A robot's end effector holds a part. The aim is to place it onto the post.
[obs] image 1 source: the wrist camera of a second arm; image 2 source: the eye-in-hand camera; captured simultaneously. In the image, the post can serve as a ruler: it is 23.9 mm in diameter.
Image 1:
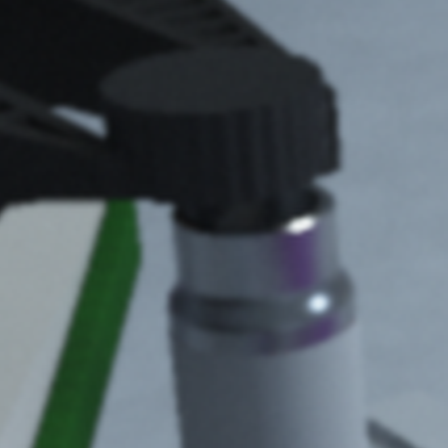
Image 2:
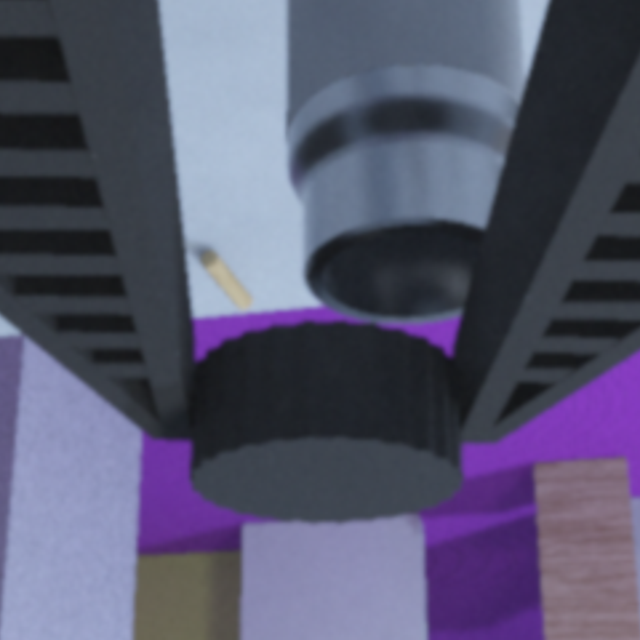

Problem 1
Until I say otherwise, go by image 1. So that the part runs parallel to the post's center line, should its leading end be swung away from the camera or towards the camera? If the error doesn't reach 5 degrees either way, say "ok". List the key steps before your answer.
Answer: If it were straight, the part would be seen about 71° from end-on
It's seen about 71° from end-on
Its back end leans 71 - 71 = 0°
Final answer: ok
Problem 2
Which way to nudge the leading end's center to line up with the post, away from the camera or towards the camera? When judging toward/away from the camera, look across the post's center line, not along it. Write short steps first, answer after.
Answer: Image 1: leading end at [219, 167], post at [253, 204]
Image 2: leading end at [325, 377], post at [409, 278]
Let g be the gap along the axis, d the offset away from image 1's camera, and s the offset to the right in image 1
s ≈ -4.2 mm
In image 1 it looks 5.4 mm out along the axis: 0.94 g + 0.34 d = 5.4
In image 2 it looks 10.7 mm out along the axis: 0.88 g - 0.36 d + 0.31 s = 10.7
Solving: g = 9.4 mm, d = -10.2 mm
Final answer: Away
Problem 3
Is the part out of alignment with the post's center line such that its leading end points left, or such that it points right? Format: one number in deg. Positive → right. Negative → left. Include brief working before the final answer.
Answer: Leading end at [219, 167]
10 mm back along its center line: [213, 98]
If it were straight, that would be at [213, 98]
The difference has a component of 0.8 px right
At about 7.45 px/mm, that's 0.8 / 7.45 = 0.1 mm
Its back end leans asin(0.1 / 10) = 1° that way, so its leading end points left
Final answer: -1
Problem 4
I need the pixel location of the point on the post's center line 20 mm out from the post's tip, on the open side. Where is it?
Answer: [240, 70]
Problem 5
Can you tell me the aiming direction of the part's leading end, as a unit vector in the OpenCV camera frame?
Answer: [0.03, 0.93, 0.37]
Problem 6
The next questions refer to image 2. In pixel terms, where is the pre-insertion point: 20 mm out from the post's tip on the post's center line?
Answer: [414, 446]
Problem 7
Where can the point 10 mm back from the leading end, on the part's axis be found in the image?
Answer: [325, 460]
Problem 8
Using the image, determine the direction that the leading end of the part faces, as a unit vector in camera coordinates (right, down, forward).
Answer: [0.01, -0.95, 0.31]
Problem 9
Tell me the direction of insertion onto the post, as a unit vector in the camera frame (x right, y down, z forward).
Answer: [0.01, -0.94, 0.33]
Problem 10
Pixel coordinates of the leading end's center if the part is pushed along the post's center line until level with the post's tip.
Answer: [325, 303]
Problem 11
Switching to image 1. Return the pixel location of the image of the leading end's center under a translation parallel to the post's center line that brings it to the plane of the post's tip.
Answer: [225, 231]
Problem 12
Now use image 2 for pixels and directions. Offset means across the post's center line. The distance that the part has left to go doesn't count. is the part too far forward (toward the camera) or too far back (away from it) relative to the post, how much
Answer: too far back, 5.6 mm
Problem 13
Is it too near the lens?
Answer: No
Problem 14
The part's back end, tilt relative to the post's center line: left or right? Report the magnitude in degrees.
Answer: 0 degrees
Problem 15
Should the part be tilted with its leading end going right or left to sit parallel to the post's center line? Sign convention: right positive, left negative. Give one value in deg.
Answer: 0
